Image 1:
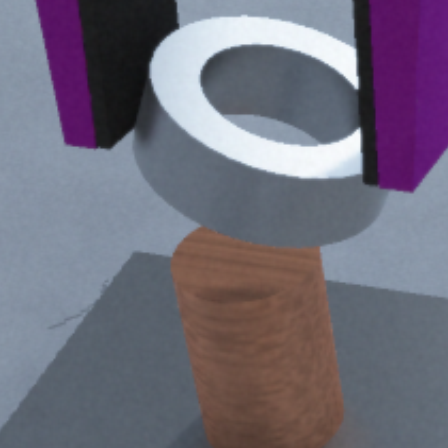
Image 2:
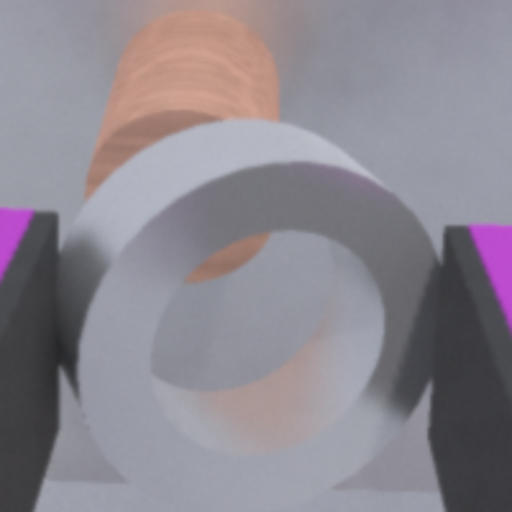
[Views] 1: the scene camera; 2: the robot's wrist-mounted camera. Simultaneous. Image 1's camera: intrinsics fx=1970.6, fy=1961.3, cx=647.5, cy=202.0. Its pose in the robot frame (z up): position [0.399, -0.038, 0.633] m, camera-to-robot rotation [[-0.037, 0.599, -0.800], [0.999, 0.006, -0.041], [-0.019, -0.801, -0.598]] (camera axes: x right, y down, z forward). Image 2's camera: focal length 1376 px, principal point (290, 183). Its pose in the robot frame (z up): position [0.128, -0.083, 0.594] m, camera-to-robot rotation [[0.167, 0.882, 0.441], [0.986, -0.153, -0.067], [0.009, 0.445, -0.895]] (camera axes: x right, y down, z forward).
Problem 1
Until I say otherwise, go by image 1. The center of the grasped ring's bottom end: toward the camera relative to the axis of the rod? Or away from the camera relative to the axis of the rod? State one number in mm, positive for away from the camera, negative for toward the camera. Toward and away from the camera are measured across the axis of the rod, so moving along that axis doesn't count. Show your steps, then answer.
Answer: Image 1: leading end at (262, 164), rod at (245, 255)
Image 2: leading end at (227, 289), rod at (182, 198)
Let g be the gap along the axis, d the offset away from image 1's camera, and s the offset to the right in image 1
s ≈ 4.2 mm
In image 1 it looks 11.4 mm out along the axis: 0.8 g + 0.6 d - 0.01 s = 11.4
In image 2 it looks 7.8 mm out along the axis: 0.46 g - 0.72 d - 0.51 s = 7.8
Solving: g = 16.7 mm, d = -3.2 mm
Answer: -3.2
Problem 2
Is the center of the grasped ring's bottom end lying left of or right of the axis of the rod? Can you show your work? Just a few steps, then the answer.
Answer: Leading end at (262, 164), rod at (245, 255)
Gap along the axis ≈ 16.7 mm
Pushed straight on, it lands at (278, 264)
Its miss has a component of 31.5 px right
Scale that way ≈ 7.49 px/mm
Offset = 31.5 / 7.49 = 4.2 mm
Answer: right
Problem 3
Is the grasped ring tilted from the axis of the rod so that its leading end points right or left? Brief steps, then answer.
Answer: Leading end at (262, 164)
10 mm back along its center line: (280, 104)
If it were straight, that would be at (251, 101)
The difference has a component of 27.7 px right
At about 7.97 px/mm, that's 27.7 / 7.97 = 3.5 mm
Its tail end leans asin(3.5 / 10) = 20° that way, so its leading end points left
Answer: left
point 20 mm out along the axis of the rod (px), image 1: (223, 136)
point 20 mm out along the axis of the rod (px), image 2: (168, 299)
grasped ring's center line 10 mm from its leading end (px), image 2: (264, 336)
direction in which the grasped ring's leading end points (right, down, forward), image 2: [-0.36, -0.34, 0.87]
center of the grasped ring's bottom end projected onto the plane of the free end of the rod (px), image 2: (232, 206)
